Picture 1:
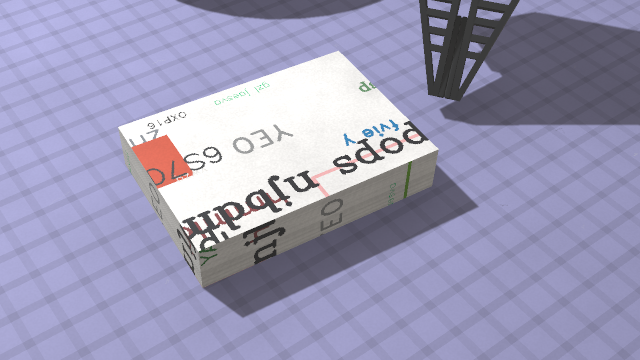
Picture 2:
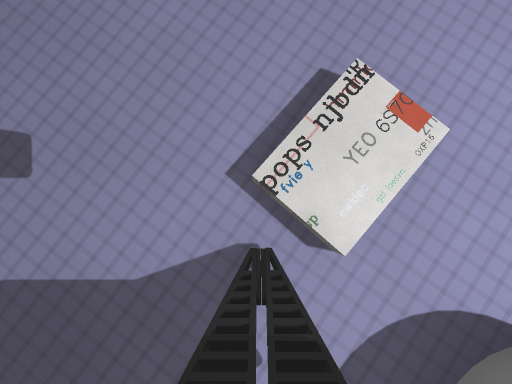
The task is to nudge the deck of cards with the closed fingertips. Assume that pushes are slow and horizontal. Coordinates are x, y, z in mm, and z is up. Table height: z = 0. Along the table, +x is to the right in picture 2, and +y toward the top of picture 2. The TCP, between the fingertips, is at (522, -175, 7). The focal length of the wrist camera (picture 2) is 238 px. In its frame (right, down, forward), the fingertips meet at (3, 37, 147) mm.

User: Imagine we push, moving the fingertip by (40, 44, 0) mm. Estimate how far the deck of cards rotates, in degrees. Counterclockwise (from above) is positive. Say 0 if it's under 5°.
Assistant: 0

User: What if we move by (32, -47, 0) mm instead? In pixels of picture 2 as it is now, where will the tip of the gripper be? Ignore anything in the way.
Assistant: (315, 332)
